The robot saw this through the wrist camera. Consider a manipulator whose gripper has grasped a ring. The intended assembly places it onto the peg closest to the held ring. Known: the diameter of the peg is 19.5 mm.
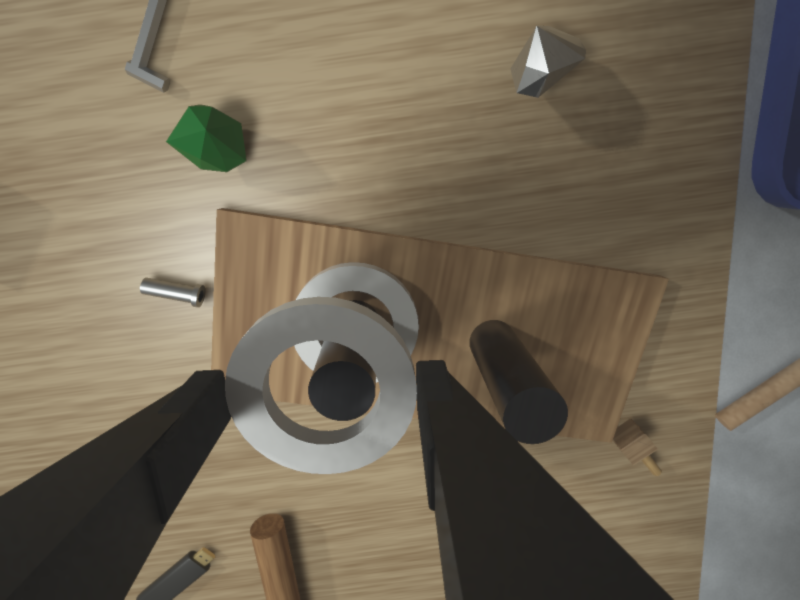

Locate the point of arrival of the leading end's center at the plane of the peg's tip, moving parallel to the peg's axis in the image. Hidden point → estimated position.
(325, 379)
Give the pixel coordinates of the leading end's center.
(325, 382)
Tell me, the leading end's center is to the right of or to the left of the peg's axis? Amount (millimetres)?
left, 5 mm
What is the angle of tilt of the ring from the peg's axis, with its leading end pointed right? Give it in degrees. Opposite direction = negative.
-0.1
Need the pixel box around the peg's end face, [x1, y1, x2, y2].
[307, 361, 375, 421]
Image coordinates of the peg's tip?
(341, 391)
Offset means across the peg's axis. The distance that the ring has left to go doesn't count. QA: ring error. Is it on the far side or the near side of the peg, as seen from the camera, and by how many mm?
Near side, 3 mm
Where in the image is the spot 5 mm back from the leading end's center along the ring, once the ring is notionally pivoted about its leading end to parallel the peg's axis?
(322, 391)
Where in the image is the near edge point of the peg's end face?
(349, 362)
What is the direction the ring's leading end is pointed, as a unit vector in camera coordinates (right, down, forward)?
[-0.03, -0.30, 0.95]
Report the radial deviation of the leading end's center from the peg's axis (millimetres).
6 mm
